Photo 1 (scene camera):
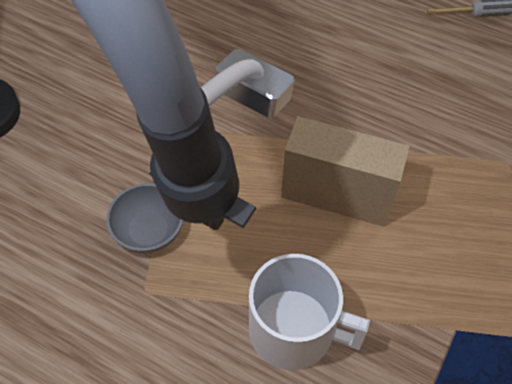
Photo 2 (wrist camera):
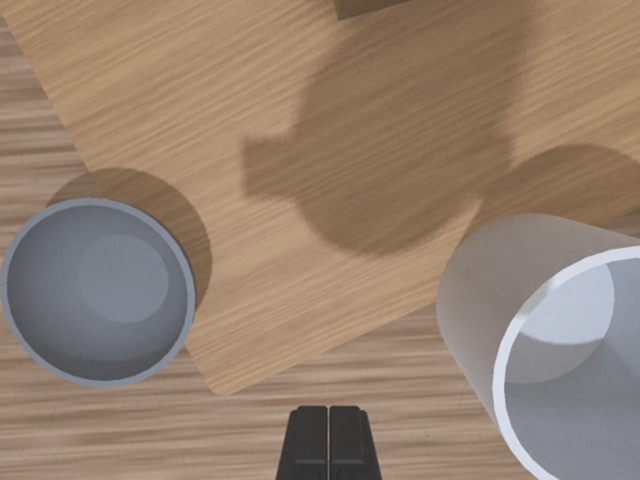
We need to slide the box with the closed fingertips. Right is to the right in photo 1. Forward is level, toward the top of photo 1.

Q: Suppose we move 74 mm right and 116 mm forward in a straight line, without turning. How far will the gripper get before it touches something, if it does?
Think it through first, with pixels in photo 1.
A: Path of the gripper's tip: (212, 220) to (291, 118)
Height above the table: 124 mm to 124 mm
Nothing is in the way.
Answer: All the way
